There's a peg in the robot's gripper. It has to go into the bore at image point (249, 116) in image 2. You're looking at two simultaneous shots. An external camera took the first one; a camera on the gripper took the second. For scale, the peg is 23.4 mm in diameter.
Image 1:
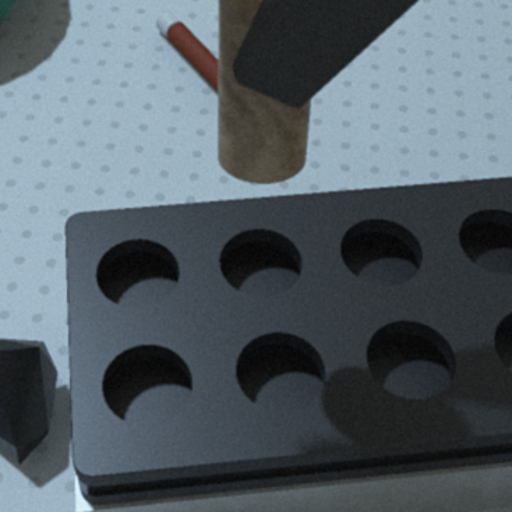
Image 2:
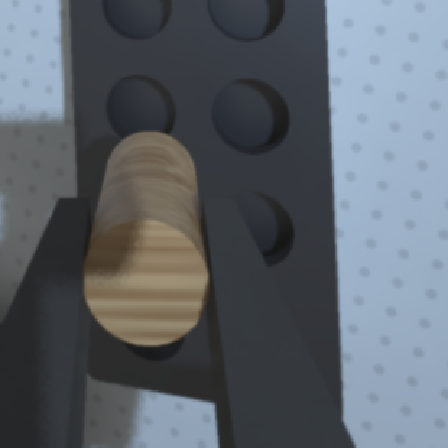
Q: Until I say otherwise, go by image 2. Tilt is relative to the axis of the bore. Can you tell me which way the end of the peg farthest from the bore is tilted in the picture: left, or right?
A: Right

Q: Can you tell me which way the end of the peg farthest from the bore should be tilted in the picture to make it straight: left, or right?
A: Left

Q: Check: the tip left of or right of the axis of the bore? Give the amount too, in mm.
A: left, 22 mm

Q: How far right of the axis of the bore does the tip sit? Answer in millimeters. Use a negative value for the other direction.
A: -22

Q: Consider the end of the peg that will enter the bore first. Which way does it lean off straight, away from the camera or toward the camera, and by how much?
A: Away from the camera, 4°

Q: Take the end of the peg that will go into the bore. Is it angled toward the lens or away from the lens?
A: Away from the lens
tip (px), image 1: [261, 156]
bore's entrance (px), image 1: [260, 261]
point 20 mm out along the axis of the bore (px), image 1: [264, 227]
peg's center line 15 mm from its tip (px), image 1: [264, 108]
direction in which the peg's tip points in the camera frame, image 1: [0.01, 0.73, 0.68]
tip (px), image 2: [150, 175]
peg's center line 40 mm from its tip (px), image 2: [146, 259]
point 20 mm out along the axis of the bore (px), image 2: [246, 134]
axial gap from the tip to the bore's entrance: 79 mm
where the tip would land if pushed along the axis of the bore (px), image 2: [195, 94]
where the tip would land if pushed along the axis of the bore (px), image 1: [247, 313]

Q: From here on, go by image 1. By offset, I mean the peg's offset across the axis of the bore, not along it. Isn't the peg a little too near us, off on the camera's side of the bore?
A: Yes

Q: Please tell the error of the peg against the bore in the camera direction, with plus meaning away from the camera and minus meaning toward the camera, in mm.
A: -21 mm
